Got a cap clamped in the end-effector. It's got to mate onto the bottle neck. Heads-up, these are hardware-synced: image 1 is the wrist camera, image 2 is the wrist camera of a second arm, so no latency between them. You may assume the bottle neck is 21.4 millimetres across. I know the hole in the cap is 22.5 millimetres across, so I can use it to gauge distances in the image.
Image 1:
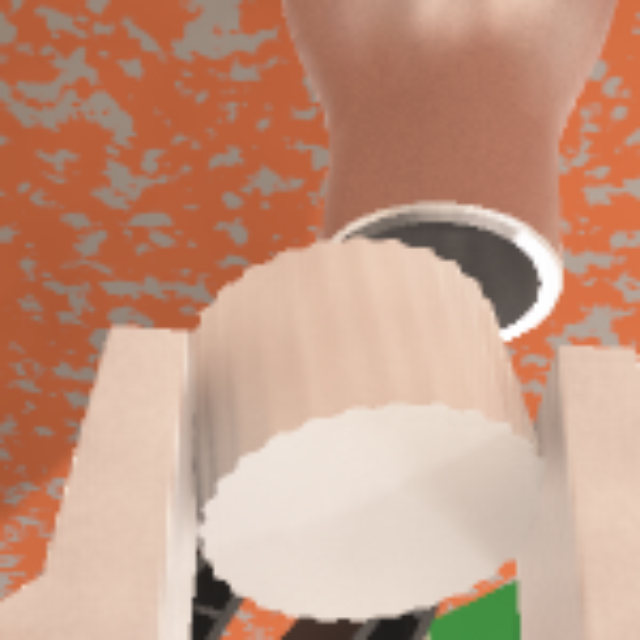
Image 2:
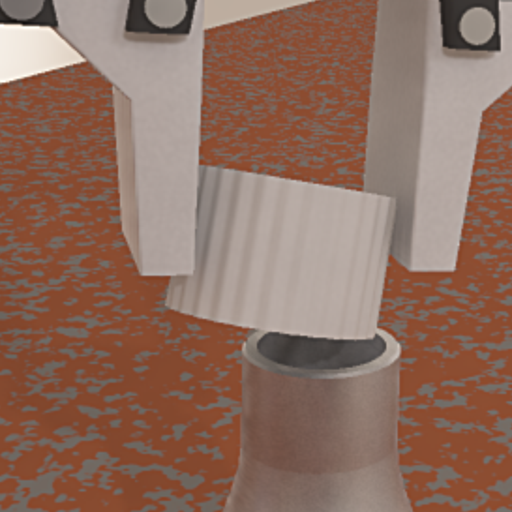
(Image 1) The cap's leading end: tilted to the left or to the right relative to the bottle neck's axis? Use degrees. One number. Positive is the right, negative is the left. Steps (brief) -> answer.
Leading end at (342, 358)
10 mm back along its center line: (360, 444)
If it were straight, that would be at (333, 458)
The difference has a component of 26.2 px to the right
At about 12.34 px/mm, that's 26.2 / 12.34 = 2.1 mm
Its rear end leans asin(2.1 / 10) = 12° that way, so its leading end points to the left
Final answer: -12

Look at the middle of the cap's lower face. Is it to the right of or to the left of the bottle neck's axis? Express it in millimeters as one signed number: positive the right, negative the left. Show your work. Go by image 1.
Leading end at (342, 358), bottle neck at (439, 285)
Gap along the axis ≈ 5.7 mm
Pushed straight on, it lands at (347, 305)
Its miss has a component of 91.4 px to the left
Scale that way ≈ 11.44 px/mm
Offset = 91.4 / 11.44 = 8.0 mm
Final answer: -8.0

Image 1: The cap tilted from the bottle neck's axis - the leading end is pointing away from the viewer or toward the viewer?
away

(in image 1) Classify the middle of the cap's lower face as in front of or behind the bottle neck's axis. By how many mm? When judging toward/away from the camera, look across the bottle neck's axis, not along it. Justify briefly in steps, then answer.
Image 1: leading end at (342, 358), bottle neck at (439, 285)
Image 2: leading end at (271, 319), bottle neck at (322, 344)
Let g be the gap along the axis, d the offset away from image 1's camera, and s the offset to the right in image 1
s ≈ -8.0 mm
In image 1 it looks 6.6 mm out along the axis: 0.8 g + 0.6 d + 0.03 s = 6.6
In image 2 it looks 3.2 mm out along the axis: 0.93 g - 0.35 d + 0.1 s = 3.2
Solving: g = 5.7 mm, d = 3.8 mm
Final answer: behind, 3.8 mm
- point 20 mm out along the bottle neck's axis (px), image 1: (432, 490)
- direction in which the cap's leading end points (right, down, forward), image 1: [-0.17, -0.52, 0.84]
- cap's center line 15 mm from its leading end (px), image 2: (291, 205)
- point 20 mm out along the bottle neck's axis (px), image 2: (325, 202)
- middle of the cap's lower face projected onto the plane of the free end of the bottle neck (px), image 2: (270, 360)

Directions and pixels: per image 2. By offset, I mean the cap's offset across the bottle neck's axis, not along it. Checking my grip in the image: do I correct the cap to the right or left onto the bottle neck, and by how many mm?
Right, 6.7 mm

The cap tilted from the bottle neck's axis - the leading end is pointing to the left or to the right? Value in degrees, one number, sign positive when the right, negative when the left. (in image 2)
-9

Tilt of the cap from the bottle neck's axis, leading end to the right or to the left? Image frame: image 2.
left

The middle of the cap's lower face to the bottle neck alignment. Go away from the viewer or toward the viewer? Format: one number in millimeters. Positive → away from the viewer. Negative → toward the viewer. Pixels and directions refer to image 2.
+5.7

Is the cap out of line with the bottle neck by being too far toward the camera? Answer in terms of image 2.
Yes
